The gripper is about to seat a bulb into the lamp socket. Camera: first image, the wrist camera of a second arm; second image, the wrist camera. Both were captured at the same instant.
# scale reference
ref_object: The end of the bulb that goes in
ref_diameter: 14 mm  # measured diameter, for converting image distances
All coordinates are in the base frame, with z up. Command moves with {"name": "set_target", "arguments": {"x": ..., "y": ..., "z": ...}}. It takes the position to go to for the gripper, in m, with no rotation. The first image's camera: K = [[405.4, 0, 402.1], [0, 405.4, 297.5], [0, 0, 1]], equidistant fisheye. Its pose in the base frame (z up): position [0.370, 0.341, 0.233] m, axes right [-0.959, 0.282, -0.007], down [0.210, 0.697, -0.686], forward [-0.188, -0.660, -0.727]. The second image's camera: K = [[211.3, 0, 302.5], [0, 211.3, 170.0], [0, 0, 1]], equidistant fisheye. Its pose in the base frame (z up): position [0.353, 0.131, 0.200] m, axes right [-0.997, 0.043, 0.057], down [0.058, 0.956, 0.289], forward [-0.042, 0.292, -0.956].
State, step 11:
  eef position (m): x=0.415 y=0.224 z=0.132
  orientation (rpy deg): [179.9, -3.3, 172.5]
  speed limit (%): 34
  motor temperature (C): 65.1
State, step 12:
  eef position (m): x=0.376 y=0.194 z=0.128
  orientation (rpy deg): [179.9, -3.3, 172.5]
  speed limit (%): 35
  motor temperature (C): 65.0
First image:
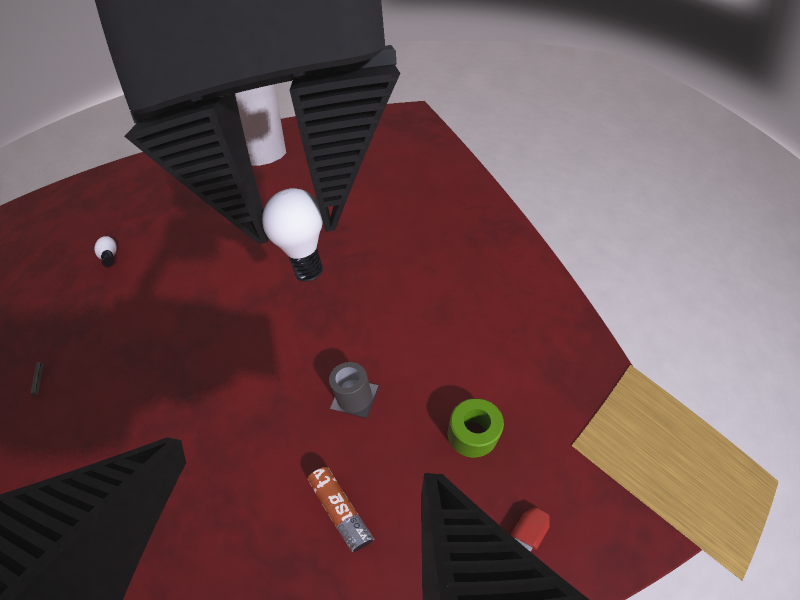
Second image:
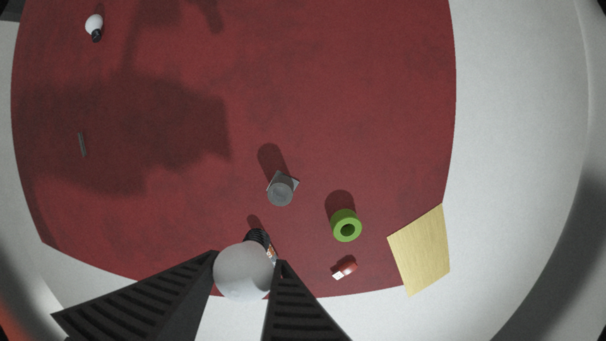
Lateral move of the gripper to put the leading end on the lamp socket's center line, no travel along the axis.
{"name": "set_target", "arguments": {"x": 0.374, "y": 0.200, "z": 0.128}}
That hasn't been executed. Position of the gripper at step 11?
x=0.415 y=0.224 z=0.132
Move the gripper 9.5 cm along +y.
{"name": "set_target", "arguments": {"x": 0.376, "y": 0.289, "z": 0.128}}
